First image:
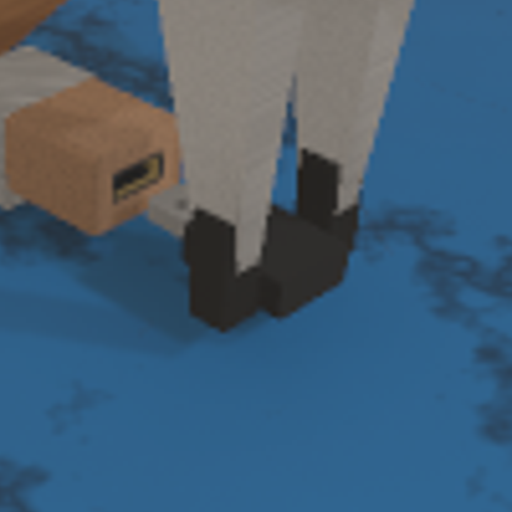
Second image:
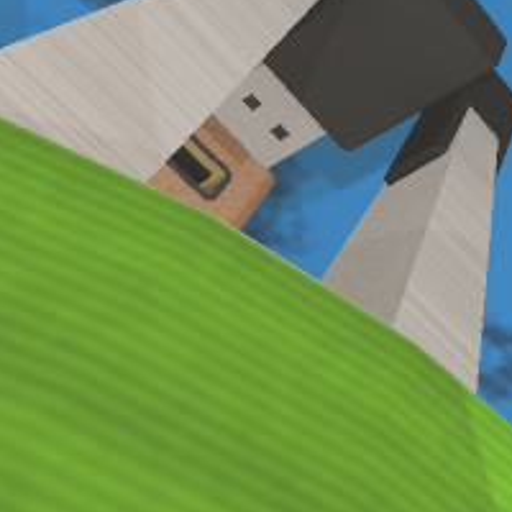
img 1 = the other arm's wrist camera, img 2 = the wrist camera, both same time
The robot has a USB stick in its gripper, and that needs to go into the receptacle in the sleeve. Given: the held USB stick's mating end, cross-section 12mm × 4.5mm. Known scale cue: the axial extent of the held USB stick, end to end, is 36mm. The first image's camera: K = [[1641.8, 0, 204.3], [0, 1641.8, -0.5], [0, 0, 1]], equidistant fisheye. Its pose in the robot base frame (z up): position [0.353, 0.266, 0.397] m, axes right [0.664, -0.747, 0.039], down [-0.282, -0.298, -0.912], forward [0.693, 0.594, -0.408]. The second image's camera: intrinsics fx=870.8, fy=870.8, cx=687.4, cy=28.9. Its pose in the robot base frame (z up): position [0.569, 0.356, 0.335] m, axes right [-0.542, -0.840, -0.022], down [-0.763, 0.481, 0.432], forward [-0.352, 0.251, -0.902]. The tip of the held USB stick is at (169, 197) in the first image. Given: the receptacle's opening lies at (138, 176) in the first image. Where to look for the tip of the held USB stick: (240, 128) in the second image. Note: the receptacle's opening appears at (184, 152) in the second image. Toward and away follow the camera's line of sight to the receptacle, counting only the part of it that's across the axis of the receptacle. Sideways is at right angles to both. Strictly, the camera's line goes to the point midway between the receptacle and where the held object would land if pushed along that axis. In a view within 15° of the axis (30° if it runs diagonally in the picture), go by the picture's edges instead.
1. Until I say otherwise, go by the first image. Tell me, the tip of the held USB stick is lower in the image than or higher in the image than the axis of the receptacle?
lower

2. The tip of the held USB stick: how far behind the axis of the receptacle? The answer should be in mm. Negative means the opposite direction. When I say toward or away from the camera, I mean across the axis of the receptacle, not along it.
-1.0

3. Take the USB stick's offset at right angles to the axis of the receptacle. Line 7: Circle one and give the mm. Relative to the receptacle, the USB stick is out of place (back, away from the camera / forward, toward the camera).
Forward, toward the camera, 1.0 mm

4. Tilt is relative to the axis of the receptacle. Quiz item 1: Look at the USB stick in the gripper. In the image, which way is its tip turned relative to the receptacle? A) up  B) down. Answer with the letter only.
A
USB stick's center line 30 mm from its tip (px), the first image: (289, 267)
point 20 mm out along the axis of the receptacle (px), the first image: (216, 215)
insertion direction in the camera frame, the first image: [-0.75, -0.30, 0.59]
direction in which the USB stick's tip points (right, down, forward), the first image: [-0.72, -0.35, 0.60]
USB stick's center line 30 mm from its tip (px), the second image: (420, 20)
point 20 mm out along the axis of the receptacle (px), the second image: (292, 83)
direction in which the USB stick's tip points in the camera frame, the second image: [-0.86, 0.48, 0.20]
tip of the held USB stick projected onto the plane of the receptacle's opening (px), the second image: (191, 159)
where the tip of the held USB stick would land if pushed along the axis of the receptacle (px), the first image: (133, 179)

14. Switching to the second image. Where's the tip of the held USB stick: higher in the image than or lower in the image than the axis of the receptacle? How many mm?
lower, 1.3 mm

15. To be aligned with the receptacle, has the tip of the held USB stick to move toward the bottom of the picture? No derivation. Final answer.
no
